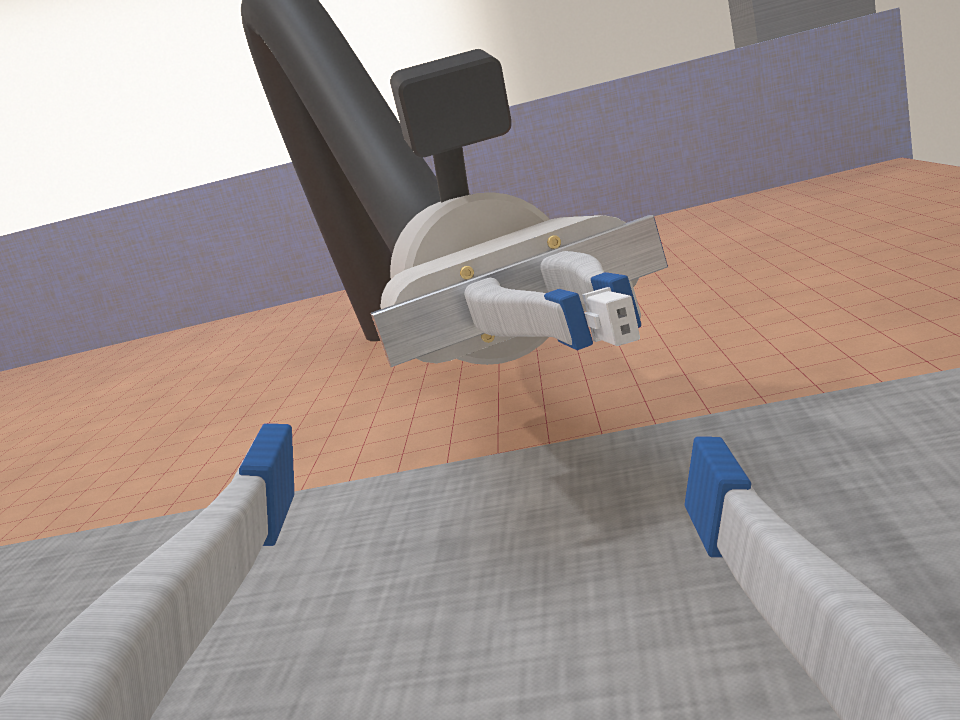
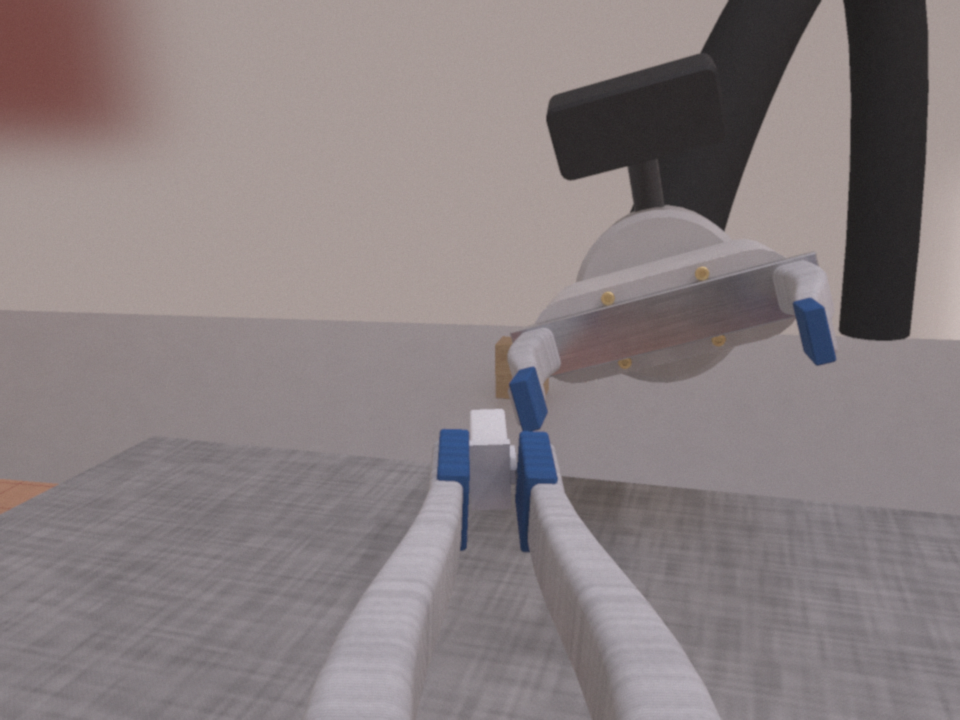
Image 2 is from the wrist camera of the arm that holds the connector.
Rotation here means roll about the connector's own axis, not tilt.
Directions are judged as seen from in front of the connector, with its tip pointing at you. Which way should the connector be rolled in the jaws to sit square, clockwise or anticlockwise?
Anticlockwise
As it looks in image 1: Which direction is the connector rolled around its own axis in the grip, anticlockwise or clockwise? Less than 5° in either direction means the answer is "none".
none
